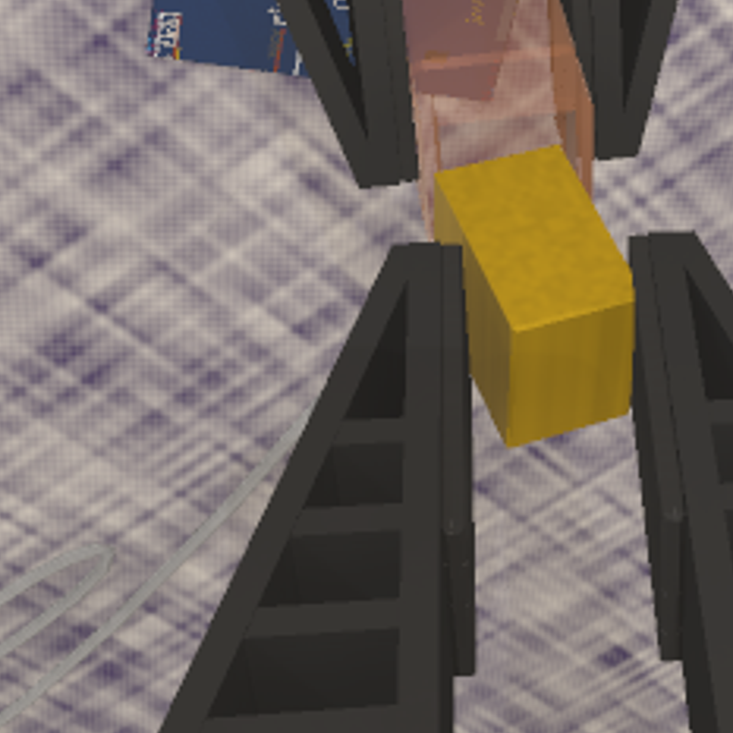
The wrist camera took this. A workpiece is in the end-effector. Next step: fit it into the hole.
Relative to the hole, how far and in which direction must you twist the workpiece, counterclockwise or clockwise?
Twist it 2° counterclockwise.
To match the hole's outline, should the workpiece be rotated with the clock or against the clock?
against
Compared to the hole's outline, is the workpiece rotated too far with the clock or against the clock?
with
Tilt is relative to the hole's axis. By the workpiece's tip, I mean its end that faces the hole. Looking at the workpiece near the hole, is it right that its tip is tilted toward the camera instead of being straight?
Yes
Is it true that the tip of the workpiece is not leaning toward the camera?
No
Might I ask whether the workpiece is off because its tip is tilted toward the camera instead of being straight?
Yes
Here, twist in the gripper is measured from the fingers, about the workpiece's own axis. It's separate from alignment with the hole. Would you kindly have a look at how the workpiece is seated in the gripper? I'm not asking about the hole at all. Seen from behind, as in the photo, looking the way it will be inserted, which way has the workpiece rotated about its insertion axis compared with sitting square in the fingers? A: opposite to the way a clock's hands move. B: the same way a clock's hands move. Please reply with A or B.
B
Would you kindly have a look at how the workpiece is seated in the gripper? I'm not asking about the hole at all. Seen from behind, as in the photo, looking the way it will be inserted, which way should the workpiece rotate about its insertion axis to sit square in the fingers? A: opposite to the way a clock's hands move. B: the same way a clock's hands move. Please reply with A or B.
A
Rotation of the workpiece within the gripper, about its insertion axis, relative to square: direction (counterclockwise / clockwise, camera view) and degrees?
clockwise, 4°
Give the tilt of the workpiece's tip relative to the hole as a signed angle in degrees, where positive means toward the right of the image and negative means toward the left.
-11°
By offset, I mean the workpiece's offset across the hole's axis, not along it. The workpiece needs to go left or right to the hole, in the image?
Right
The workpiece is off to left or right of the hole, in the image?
Left
